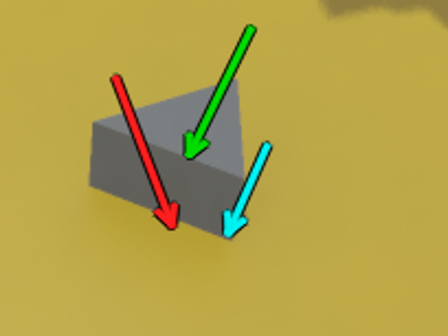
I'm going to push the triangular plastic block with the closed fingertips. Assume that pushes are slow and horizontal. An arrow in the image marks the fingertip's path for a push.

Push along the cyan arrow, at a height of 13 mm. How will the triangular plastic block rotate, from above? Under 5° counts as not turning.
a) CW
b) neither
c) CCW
a

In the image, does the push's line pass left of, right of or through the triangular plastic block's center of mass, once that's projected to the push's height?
Right of it

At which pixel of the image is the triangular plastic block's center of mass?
[186, 158]

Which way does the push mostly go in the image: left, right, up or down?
down

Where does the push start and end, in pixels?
From [267, 145] to [228, 232]
